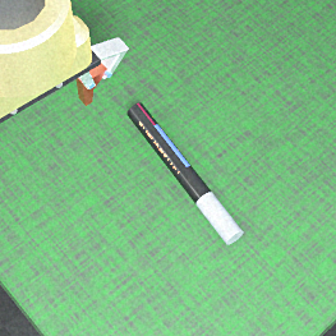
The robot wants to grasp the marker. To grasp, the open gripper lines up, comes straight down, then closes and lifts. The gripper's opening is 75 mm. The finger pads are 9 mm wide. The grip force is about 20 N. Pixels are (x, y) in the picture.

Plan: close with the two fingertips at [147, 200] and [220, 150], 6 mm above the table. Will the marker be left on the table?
No.
